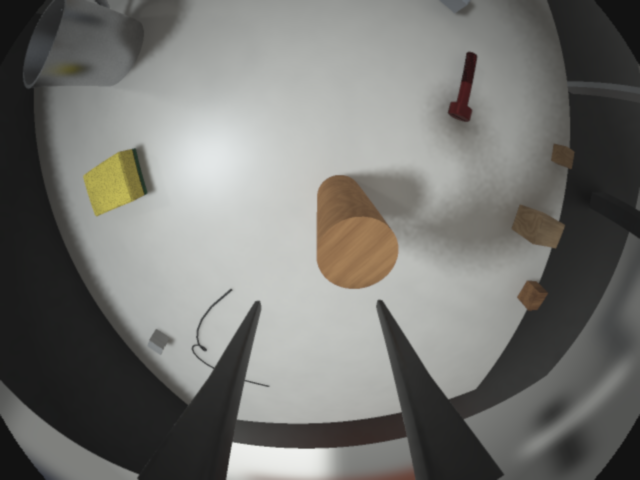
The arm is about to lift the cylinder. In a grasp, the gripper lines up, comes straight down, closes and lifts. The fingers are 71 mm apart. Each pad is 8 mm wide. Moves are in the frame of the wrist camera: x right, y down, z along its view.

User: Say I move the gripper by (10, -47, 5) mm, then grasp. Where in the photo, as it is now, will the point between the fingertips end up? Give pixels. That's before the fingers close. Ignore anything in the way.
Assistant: (334, 227)

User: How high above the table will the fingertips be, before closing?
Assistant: 77 mm

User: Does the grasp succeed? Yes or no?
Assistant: Yes

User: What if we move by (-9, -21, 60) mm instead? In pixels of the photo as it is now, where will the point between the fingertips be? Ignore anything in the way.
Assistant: (308, 261)

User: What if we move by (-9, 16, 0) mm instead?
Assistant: (304, 328)

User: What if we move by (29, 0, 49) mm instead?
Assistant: (354, 287)

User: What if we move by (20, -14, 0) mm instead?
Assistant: (351, 283)

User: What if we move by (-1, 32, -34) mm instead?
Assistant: (317, 382)

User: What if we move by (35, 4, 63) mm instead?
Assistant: (358, 288)

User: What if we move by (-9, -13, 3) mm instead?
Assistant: (304, 283)

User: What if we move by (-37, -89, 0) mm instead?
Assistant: (259, 160)
